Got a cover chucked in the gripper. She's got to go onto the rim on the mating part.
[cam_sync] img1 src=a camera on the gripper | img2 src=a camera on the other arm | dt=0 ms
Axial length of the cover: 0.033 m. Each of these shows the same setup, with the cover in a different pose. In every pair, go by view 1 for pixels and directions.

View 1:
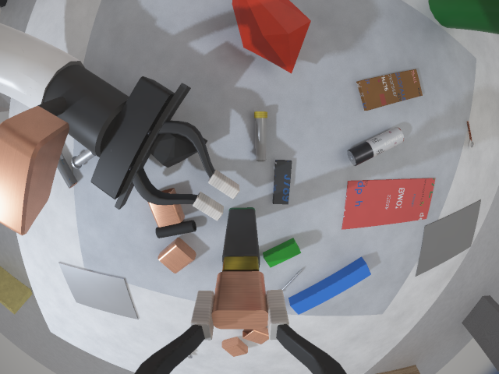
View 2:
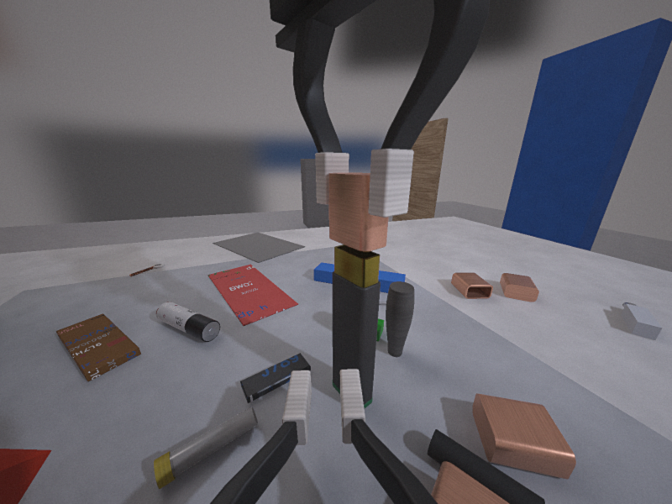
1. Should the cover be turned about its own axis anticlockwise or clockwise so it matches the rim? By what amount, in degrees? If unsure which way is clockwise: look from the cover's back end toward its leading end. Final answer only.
0 deg

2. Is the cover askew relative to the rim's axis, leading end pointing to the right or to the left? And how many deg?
0 deg

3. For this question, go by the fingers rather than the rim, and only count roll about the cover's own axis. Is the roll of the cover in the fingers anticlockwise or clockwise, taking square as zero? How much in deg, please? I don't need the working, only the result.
0 deg

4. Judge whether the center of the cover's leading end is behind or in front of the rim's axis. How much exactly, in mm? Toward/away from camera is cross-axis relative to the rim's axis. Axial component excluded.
0.0 mm

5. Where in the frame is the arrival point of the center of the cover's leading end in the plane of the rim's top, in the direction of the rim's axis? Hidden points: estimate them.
(240, 276)

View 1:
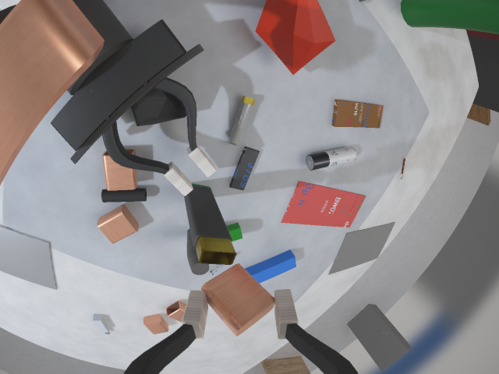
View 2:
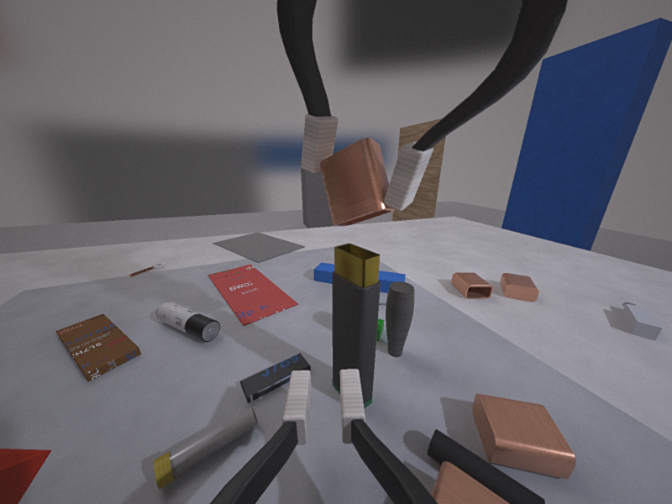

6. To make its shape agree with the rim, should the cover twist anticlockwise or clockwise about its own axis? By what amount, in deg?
20 deg clockwise

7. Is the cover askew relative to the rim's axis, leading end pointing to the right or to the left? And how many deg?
21 deg left

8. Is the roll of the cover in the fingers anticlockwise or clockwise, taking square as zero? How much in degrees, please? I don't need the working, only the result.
9 deg clockwise

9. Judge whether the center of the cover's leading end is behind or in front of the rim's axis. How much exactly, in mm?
2.5 mm behind

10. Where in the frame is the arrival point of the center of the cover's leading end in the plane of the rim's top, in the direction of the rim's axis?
(215, 261)

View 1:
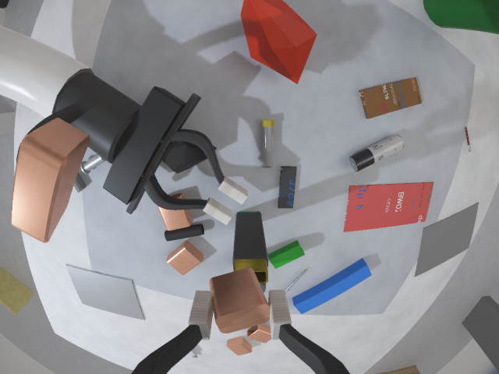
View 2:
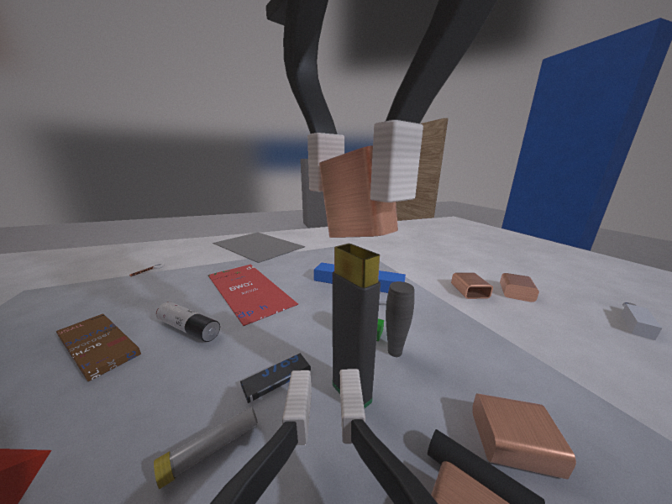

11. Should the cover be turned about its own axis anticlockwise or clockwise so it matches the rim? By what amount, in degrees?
10 deg clockwise

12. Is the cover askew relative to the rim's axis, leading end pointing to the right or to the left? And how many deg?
13 deg left

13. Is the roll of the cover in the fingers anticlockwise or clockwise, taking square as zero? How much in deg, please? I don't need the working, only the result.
10 deg anticlockwise

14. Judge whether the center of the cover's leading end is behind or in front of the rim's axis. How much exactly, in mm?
7.3 mm in front

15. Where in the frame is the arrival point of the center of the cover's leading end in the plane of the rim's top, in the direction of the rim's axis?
(233, 269)
